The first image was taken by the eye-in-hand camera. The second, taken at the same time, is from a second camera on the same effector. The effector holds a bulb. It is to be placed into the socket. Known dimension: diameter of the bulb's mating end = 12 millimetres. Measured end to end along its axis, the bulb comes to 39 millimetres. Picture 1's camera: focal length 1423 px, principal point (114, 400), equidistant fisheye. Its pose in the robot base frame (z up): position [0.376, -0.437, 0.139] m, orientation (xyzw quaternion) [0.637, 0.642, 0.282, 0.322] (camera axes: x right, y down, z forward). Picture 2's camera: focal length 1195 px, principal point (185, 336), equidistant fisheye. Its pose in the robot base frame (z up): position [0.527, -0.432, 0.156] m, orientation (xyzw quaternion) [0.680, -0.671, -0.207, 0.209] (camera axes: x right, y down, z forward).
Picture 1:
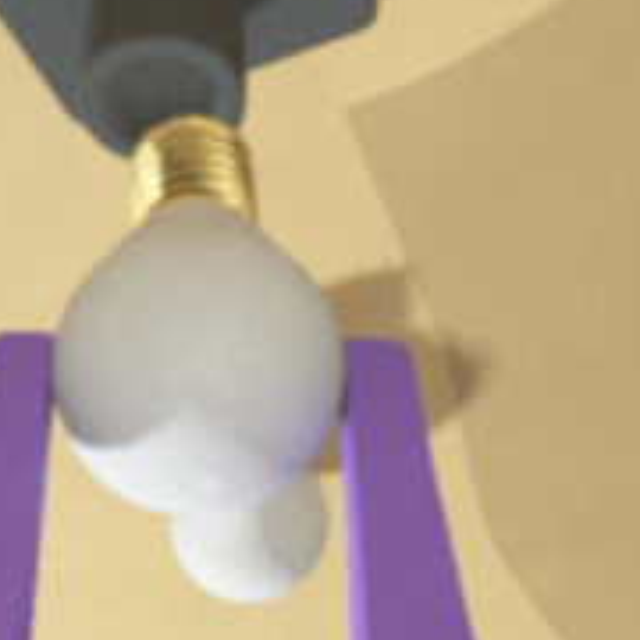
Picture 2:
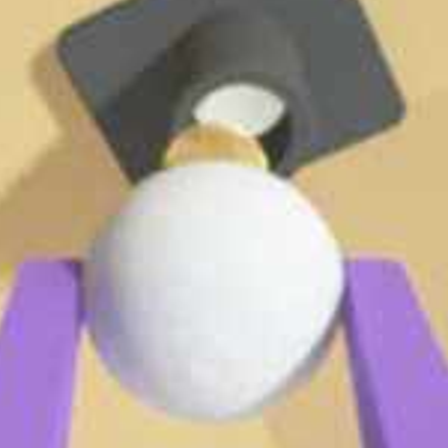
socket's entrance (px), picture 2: (241, 133)
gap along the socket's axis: 9.0 mm

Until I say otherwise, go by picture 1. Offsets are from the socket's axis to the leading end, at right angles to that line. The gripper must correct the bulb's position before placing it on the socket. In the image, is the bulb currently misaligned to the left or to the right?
To the right

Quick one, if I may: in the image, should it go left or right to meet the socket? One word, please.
left
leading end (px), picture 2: (214, 167)

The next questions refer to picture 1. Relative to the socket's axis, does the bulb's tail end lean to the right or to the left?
right
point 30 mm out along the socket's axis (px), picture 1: (150, 319)

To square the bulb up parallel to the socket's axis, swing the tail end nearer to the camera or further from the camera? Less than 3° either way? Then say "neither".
neither
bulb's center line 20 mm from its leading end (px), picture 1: (197, 310)
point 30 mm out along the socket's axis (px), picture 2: (254, 260)
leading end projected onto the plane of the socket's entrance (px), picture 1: (195, 103)
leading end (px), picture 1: (193, 161)
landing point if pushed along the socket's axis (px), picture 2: (212, 134)
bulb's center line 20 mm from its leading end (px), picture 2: (212, 256)
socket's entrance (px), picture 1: (160, 104)

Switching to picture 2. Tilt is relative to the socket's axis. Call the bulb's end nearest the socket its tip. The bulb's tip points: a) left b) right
b

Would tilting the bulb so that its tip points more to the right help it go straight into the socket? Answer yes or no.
no
